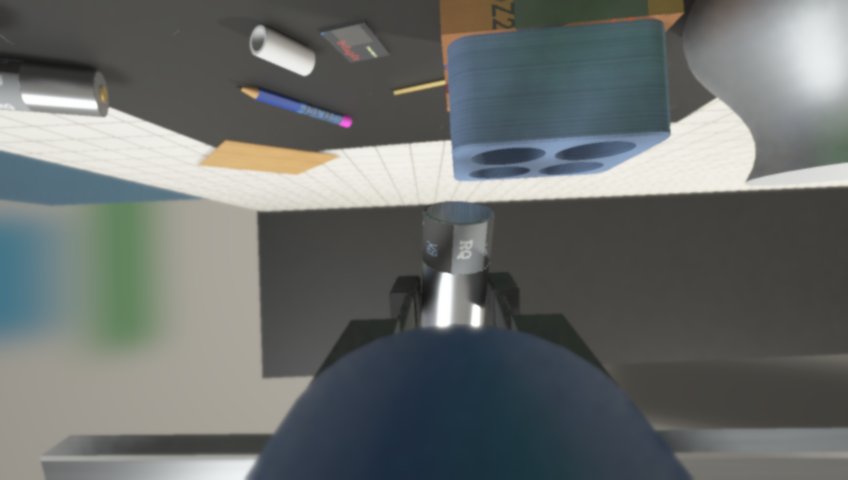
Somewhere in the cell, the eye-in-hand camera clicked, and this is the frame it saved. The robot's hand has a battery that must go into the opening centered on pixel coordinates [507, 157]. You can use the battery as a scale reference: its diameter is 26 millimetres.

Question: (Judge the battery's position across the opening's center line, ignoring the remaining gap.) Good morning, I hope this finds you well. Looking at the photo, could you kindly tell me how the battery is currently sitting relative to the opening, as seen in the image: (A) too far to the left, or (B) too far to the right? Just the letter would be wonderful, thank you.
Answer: A

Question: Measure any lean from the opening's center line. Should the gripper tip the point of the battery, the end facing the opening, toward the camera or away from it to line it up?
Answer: Away from it

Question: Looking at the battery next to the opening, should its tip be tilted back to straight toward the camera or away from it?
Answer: Its tip should be tilted back away from the camera.

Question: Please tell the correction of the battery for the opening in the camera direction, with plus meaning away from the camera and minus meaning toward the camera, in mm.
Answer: +9.9 mm

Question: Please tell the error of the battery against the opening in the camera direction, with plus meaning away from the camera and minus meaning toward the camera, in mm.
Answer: -9.9 mm

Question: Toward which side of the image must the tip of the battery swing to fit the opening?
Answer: Left

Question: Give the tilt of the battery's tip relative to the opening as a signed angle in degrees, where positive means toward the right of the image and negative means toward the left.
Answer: +7°

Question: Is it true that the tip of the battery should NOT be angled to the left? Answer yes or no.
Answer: no
